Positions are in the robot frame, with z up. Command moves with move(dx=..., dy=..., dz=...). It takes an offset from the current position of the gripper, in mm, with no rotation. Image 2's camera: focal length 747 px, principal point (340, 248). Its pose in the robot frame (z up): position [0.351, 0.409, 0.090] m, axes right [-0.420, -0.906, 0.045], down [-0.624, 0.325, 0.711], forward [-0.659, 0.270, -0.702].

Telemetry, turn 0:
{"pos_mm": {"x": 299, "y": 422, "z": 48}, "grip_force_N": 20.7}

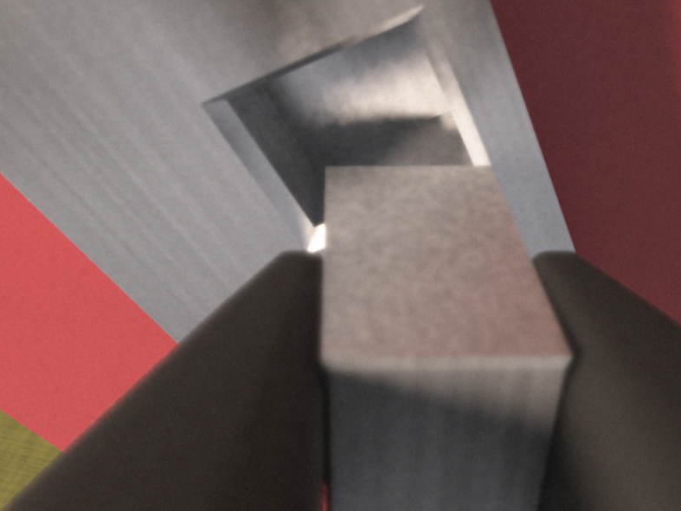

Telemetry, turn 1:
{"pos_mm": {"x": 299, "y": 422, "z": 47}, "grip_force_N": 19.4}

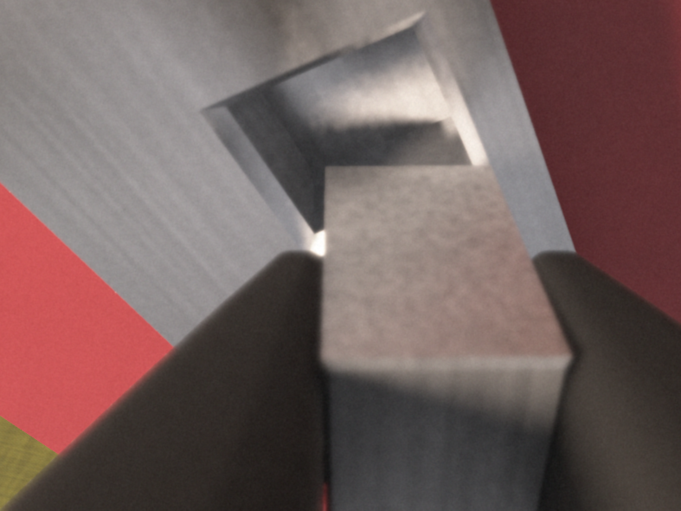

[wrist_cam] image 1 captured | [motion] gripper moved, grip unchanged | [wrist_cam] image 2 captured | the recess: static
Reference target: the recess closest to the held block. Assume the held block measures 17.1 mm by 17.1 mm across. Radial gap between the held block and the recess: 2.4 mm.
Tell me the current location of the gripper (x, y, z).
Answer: {"x": 299, "y": 422, "z": 47}

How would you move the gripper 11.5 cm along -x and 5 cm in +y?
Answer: move(dx=-115, dy=50, dz=0)

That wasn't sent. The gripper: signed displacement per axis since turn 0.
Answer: {"x": 0, "y": 0, "z": -1}
